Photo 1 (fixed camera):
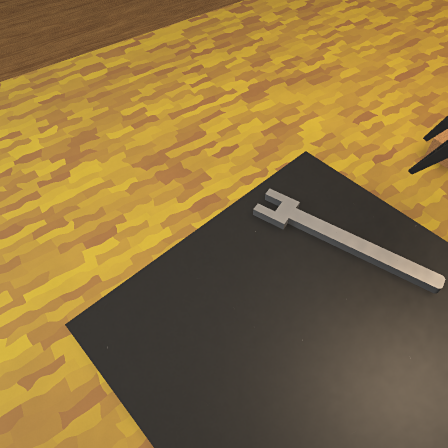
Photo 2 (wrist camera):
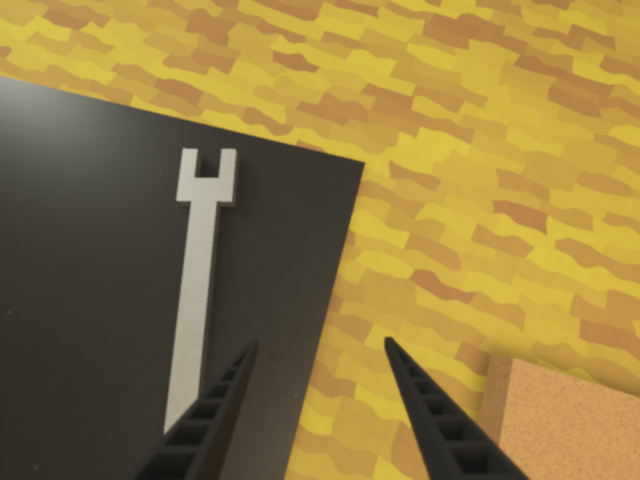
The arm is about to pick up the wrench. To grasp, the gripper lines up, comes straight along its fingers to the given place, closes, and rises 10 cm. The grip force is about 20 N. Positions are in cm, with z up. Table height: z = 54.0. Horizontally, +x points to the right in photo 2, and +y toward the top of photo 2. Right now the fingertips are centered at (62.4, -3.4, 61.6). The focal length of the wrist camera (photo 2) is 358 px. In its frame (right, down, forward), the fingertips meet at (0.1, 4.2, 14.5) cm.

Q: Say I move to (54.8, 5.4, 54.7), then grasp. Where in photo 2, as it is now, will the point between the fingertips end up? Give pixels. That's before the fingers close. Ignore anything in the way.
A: (207, 203)

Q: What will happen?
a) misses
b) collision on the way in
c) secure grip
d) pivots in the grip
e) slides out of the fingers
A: c

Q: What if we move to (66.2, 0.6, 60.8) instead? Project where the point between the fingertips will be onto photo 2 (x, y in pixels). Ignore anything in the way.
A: (405, 252)

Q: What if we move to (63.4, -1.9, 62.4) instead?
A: (348, 305)

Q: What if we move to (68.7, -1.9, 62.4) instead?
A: (481, 303)

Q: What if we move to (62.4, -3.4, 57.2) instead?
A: (321, 342)

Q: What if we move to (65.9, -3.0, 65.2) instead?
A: (436, 330)

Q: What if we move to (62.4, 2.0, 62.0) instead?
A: (321, 214)

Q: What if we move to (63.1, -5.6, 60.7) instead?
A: (338, 397)
